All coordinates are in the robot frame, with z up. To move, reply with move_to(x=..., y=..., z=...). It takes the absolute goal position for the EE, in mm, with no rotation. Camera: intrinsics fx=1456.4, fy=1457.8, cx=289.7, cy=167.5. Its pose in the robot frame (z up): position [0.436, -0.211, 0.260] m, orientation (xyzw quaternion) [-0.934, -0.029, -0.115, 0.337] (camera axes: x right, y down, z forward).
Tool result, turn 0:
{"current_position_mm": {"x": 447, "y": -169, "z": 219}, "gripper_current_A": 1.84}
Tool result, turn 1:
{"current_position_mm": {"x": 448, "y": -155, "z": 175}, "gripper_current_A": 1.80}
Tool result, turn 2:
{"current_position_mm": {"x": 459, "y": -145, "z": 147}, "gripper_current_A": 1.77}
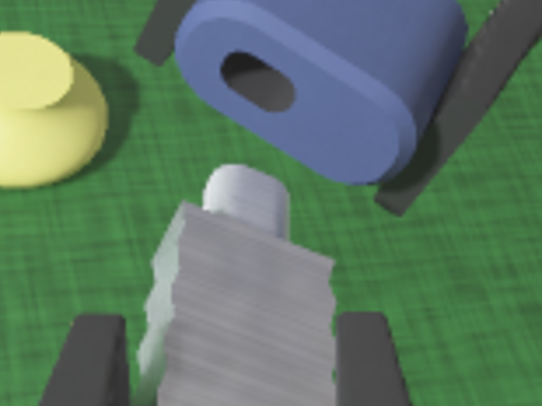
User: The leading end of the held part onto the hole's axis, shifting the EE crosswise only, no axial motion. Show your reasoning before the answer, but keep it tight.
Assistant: Now at {"x": 459, "y": -145, "z": 147}
Move by {"x": -5, "y": 2, "z": 3}
x: 459 - 5 = 454
y: -145 + 2 = -143
z: 147 + 3 = 150
So: move_to(x=454, y=-143, z=150)
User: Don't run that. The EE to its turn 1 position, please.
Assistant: move_to(x=448, y=-155, z=175)
